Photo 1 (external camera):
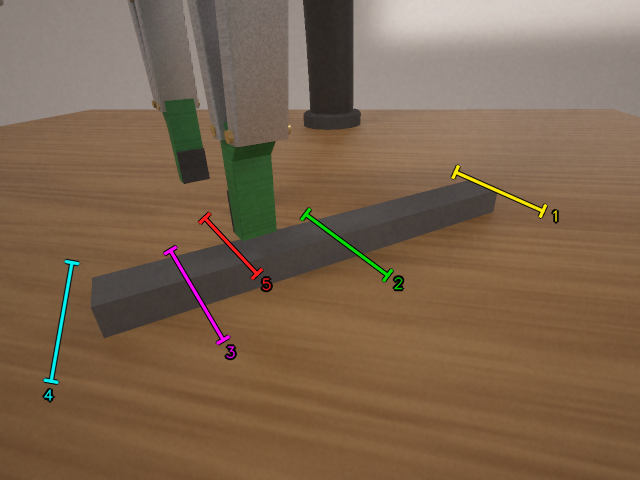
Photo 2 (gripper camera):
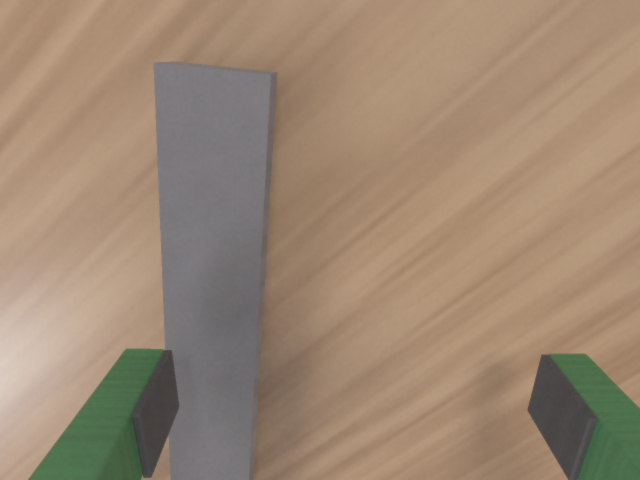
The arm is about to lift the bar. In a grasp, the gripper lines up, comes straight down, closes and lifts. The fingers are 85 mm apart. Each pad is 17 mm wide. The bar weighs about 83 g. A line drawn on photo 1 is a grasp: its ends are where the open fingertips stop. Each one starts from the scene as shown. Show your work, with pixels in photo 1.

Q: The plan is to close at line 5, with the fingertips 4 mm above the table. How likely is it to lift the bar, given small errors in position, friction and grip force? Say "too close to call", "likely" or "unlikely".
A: Open fingertips: (204, 218) and (256, 273)
Way in: a finger hits the bar at (269, 248).
Answer: unlikely

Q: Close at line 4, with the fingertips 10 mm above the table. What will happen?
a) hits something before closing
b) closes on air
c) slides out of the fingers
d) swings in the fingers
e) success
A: Open fingertips: (72, 262) and (51, 381)
Way in: clear.
Between the pads: nothing. They close 4 mm to the side of it.
Answer: b
